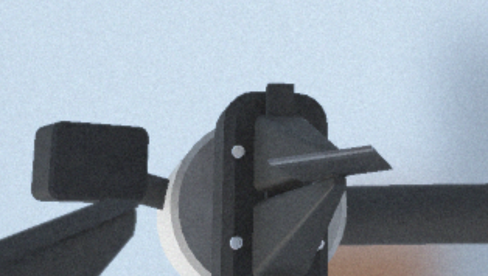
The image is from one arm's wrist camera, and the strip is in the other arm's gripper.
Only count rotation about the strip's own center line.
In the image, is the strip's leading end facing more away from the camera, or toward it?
toward
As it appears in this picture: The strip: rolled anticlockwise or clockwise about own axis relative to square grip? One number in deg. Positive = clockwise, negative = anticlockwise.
-7
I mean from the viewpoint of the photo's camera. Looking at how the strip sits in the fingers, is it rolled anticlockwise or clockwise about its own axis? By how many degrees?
anticlockwise, 7°
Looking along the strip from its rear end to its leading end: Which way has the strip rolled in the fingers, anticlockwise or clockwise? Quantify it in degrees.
clockwise, 7°
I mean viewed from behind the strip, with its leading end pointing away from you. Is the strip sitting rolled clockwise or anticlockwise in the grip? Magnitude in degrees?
clockwise, 7°
